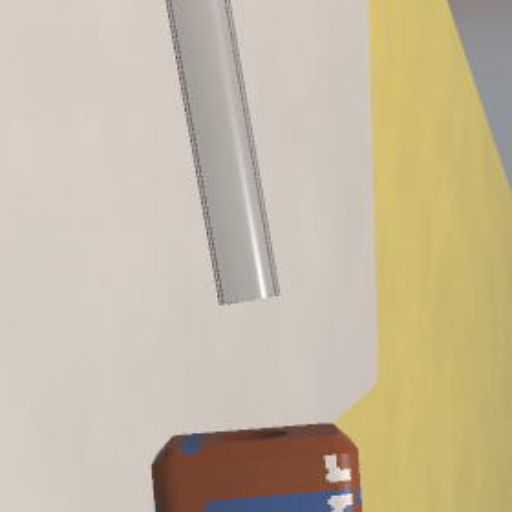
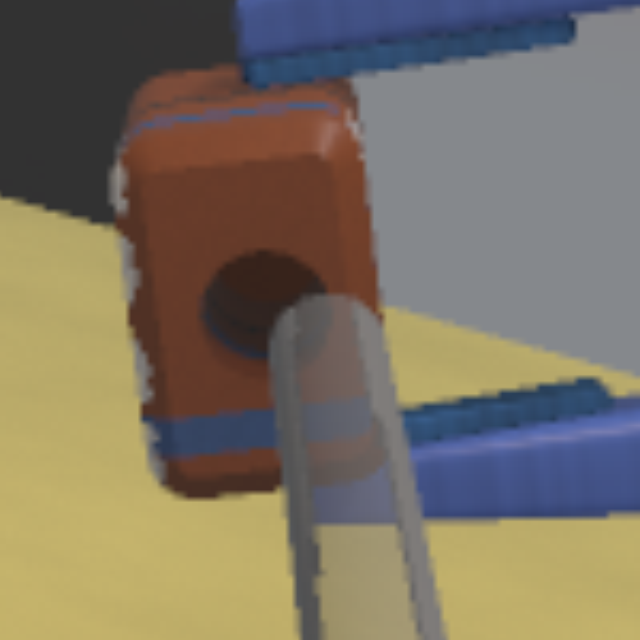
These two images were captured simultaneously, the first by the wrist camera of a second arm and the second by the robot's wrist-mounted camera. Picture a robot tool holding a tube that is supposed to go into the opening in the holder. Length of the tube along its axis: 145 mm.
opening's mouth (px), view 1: (253, 435)
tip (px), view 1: (249, 299)
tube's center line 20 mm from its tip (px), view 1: (224, 155)
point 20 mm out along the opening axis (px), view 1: (242, 297)
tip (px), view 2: (328, 351)
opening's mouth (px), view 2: (265, 315)
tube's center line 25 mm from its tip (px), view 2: (345, 465)
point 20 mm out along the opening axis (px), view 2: (264, 372)
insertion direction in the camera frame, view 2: [-0.04, -0.25, 0.97]
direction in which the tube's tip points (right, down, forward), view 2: [-0.08, -0.34, 0.94]
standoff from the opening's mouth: 19.6 mm
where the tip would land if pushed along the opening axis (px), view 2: (325, 296)
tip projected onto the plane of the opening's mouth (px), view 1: (260, 439)
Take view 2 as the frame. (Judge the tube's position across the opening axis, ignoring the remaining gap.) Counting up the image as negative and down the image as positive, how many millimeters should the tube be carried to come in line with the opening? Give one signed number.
+1.5 mm
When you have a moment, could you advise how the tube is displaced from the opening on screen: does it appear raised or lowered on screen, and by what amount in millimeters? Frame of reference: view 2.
Raised, 1.5 mm
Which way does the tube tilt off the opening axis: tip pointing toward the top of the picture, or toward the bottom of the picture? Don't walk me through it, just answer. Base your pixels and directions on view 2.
up
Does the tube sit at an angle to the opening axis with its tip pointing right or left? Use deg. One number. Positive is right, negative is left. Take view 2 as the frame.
-2
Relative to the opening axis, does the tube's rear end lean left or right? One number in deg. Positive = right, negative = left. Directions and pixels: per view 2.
2
